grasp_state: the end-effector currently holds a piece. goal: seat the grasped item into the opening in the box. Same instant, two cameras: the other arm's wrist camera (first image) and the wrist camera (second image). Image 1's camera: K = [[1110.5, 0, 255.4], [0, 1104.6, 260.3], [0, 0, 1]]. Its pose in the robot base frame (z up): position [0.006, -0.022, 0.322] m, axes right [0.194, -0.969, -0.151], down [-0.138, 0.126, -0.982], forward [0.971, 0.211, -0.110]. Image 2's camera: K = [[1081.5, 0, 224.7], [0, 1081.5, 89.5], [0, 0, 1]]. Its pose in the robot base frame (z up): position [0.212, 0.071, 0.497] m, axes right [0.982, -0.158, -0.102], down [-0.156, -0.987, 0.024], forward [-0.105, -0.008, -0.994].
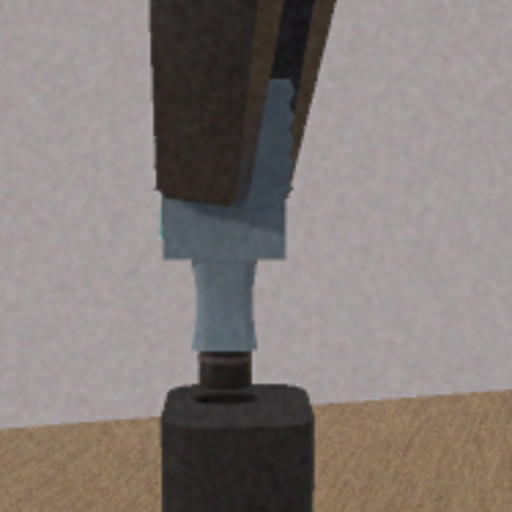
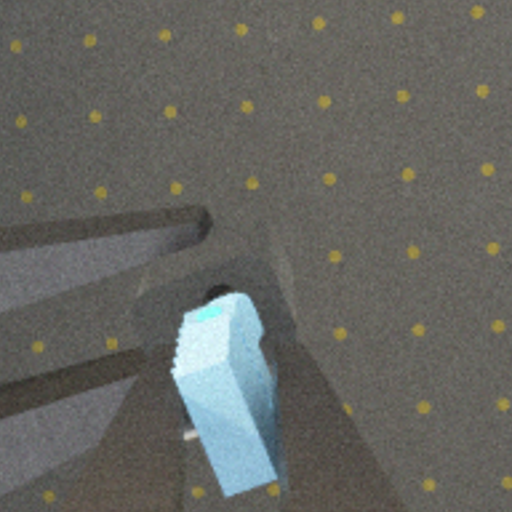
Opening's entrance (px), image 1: (224, 398)
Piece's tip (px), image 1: (224, 385)
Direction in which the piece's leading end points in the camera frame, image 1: [0.00, 1.00, 0.10]
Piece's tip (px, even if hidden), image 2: (234, 309)
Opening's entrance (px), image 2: (225, 310)
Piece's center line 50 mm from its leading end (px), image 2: (226, 425)
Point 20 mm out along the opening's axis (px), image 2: (221, 349)
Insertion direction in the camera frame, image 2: [0.04, -0.16, 0.99]
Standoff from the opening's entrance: 0.0018 m
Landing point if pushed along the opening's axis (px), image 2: (234, 306)
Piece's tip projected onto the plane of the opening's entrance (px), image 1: (224, 395)
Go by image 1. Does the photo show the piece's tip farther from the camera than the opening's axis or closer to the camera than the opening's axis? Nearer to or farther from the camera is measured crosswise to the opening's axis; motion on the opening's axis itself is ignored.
Farther
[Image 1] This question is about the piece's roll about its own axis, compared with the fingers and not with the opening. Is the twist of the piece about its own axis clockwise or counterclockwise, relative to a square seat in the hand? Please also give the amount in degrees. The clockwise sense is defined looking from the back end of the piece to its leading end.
Counterclockwise, 21°
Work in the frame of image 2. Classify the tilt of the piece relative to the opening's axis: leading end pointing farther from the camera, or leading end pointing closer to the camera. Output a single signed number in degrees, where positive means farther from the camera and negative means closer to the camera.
0
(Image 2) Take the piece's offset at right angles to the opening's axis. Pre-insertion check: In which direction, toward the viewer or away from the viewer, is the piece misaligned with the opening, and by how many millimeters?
Toward the viewer, 1.0 mm
